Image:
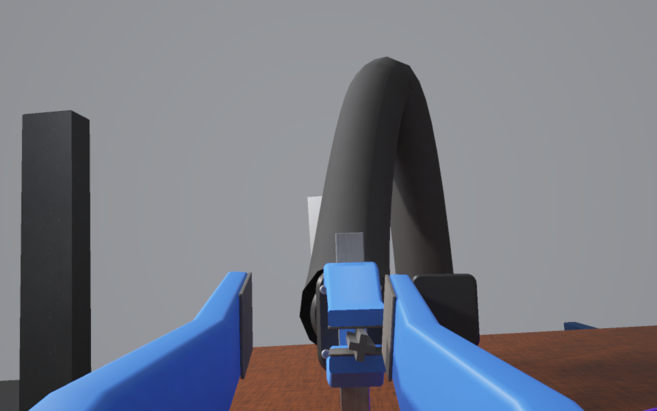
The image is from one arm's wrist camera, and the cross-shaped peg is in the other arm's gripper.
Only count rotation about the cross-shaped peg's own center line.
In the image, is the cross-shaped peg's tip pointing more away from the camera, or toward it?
Toward

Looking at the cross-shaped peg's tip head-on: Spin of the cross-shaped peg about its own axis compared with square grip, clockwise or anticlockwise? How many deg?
Clockwise, 12.1 degrees
